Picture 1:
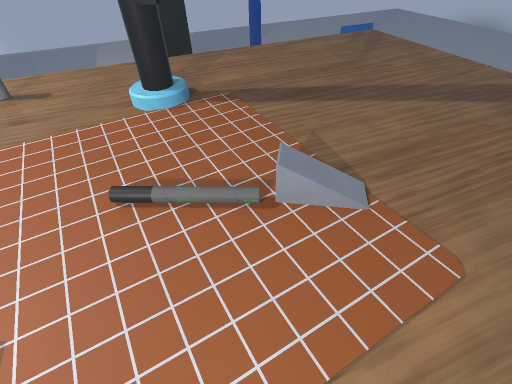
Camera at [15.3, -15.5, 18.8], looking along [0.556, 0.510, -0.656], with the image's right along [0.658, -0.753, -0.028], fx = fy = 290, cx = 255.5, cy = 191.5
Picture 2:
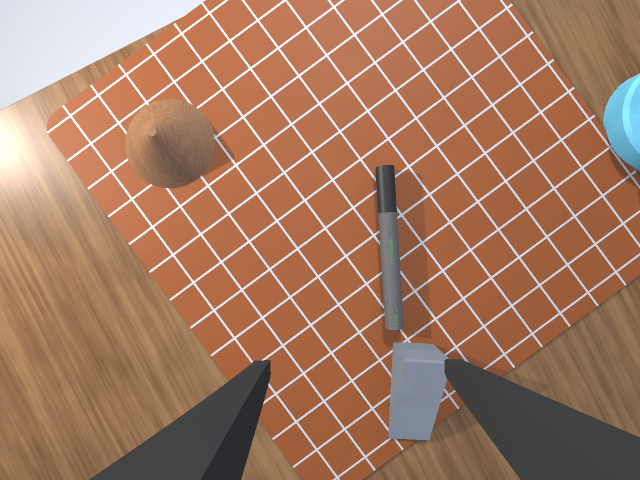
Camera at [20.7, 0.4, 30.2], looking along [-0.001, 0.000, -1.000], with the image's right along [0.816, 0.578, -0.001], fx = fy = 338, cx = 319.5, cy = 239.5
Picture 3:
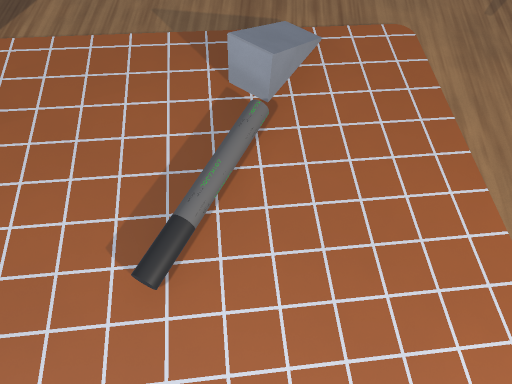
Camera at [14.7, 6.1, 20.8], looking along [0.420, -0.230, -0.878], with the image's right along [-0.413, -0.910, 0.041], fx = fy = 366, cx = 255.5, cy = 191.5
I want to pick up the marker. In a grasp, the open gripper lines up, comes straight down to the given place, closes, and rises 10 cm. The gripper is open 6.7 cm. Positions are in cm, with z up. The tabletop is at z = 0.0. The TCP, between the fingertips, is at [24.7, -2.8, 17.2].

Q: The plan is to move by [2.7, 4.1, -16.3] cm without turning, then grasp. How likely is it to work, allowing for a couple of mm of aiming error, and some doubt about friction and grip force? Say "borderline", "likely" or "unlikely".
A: borderline

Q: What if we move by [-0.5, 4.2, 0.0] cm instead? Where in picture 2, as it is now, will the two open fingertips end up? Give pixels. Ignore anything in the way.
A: [322, 270] and [496, 269]

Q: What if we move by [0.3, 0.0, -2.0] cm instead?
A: [282, 354] and [432, 353]
